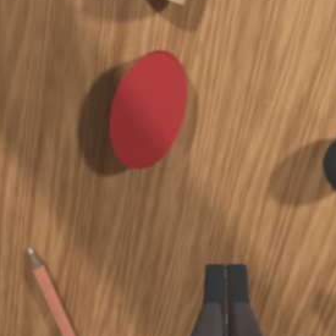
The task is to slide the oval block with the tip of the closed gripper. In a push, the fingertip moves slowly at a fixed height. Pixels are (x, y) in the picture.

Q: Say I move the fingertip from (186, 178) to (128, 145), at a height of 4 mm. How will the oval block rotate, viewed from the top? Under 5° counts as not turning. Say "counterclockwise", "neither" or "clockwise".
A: clockwise
